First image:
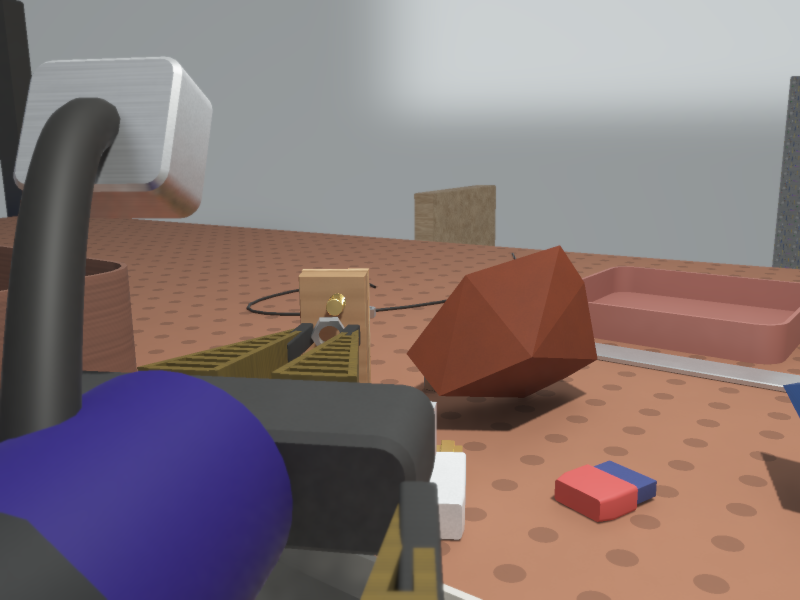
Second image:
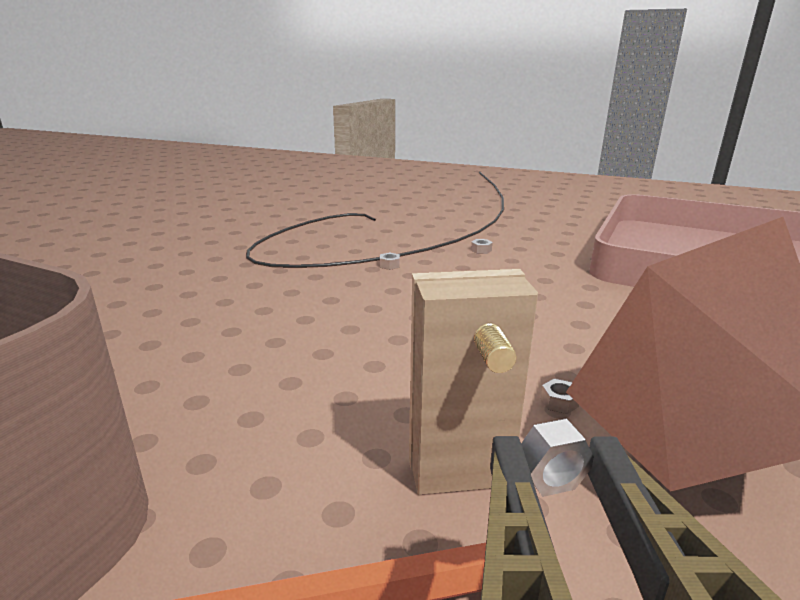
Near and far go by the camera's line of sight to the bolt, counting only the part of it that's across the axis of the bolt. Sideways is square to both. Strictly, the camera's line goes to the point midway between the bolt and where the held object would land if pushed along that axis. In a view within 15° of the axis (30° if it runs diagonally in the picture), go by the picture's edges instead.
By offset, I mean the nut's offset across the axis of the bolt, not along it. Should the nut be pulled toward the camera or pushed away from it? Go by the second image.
pulled
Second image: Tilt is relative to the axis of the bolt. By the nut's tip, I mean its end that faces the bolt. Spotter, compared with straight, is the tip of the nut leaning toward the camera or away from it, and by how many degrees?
Toward the camera, 5°
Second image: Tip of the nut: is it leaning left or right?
Left.
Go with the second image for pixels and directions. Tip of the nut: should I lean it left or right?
Right.
